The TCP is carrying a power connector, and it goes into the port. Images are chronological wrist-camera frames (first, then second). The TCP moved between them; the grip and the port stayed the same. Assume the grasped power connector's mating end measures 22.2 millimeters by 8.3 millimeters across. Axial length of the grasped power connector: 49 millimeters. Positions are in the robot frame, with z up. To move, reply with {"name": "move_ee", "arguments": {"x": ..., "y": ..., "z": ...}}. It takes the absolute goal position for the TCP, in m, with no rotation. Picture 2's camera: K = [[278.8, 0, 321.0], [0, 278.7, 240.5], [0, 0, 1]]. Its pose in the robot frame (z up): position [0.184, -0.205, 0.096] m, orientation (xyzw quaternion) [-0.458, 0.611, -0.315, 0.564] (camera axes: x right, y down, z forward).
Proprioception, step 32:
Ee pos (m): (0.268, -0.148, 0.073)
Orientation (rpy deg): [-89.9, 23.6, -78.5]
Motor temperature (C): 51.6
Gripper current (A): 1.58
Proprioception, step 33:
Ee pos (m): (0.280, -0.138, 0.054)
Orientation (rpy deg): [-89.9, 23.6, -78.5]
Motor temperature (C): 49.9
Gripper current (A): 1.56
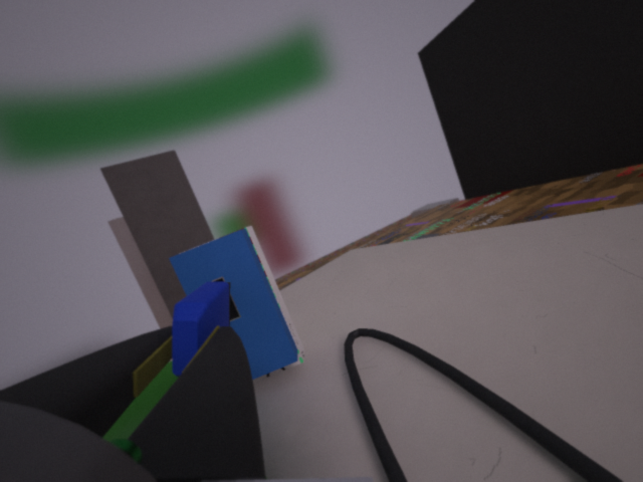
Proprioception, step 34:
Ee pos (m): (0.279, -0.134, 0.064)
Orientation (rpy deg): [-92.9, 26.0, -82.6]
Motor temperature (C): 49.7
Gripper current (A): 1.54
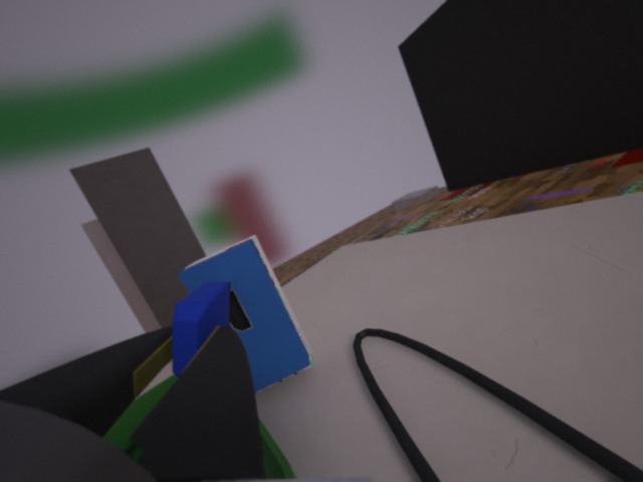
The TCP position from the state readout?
(0.279, -0.134, 0.064)
